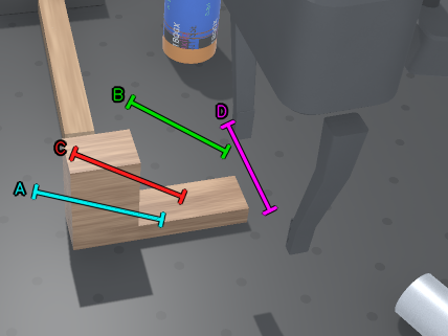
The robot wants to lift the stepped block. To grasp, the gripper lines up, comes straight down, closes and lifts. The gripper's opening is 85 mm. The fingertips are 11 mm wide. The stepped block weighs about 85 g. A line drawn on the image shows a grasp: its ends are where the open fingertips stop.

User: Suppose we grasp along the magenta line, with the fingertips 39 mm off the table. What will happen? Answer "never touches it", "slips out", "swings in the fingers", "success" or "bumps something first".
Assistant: never touches it
